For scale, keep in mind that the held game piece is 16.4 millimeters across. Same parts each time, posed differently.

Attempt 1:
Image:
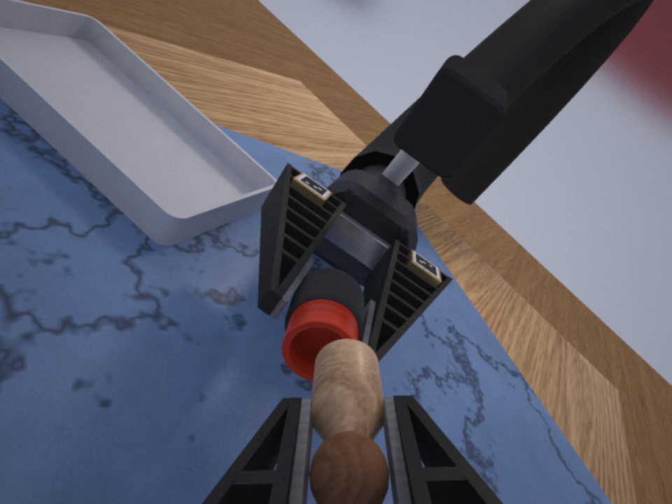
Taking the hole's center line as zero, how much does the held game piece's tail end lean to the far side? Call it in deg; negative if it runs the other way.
-2

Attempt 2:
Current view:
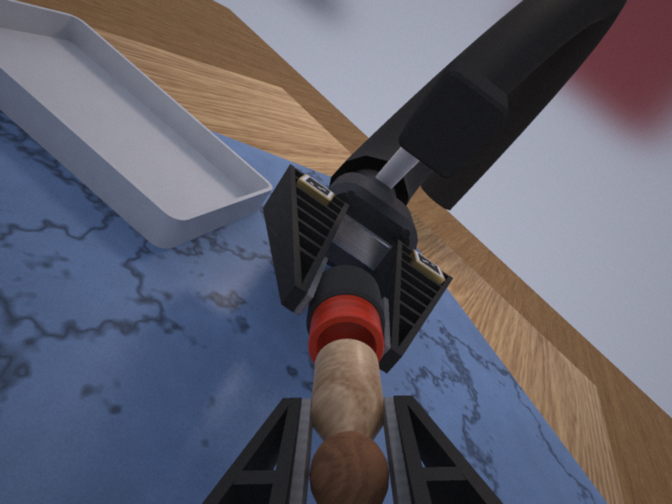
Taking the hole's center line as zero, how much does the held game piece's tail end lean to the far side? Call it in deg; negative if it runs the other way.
0

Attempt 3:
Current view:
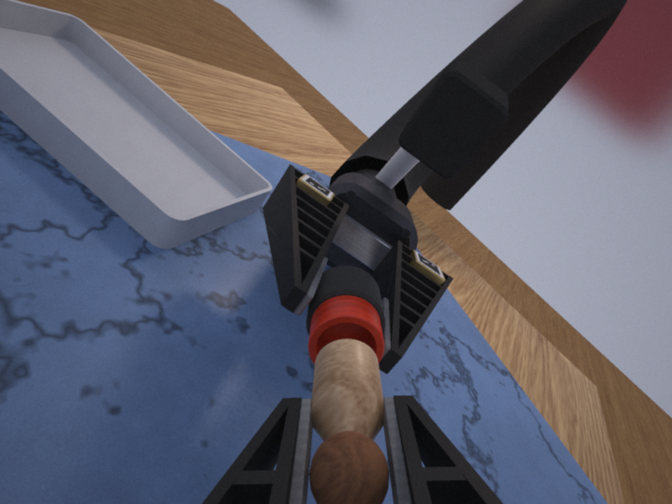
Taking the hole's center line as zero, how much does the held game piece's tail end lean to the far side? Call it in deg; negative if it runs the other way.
0

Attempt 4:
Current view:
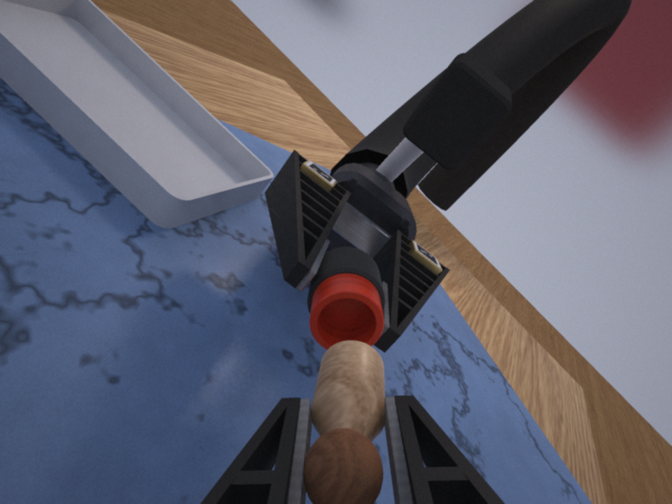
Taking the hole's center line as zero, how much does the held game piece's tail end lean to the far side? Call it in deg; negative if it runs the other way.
-3

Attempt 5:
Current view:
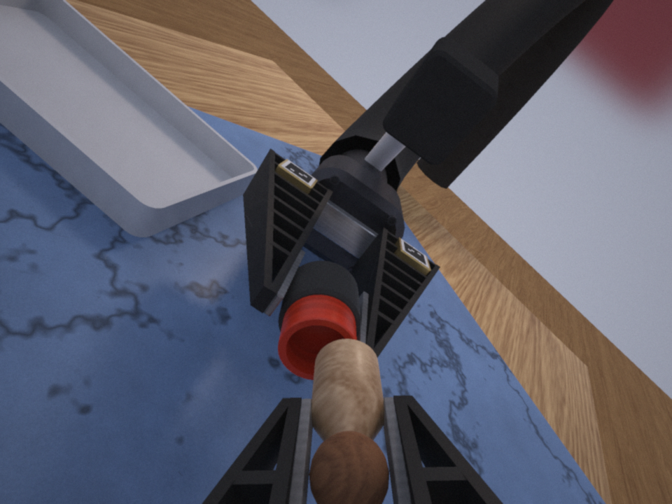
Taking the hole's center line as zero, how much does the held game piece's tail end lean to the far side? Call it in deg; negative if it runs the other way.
-4
